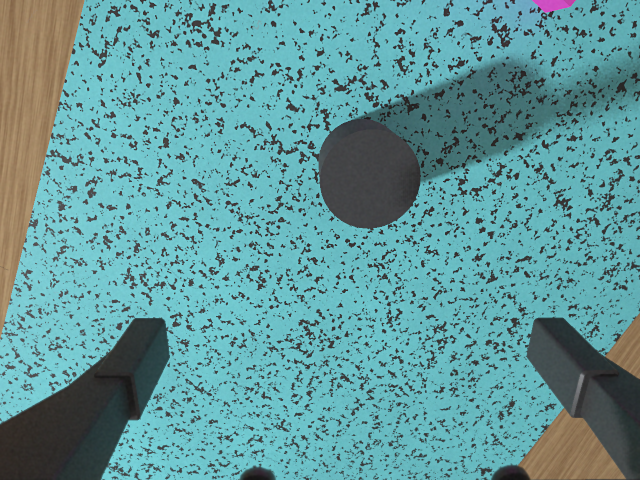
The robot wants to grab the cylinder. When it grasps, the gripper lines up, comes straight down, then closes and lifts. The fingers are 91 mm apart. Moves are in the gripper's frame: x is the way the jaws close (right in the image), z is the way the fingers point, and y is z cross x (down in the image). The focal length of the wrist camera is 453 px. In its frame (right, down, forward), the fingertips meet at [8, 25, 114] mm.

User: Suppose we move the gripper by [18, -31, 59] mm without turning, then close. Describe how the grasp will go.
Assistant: It's held firmly, and lifts cleanly.

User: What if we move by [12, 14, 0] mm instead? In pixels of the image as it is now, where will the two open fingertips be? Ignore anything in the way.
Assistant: [221, 385] and [565, 383]

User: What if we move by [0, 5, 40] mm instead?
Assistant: [204, 284] and [474, 284]

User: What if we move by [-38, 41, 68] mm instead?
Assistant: [134, 333] and [350, 332]

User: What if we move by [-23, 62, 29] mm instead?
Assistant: [146, 442] and [400, 440]

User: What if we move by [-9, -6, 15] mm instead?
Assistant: [151, 290] and [478, 290]

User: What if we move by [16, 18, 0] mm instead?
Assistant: [237, 398] and [576, 396]

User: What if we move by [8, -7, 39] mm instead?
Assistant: [225, 253] and [502, 254]
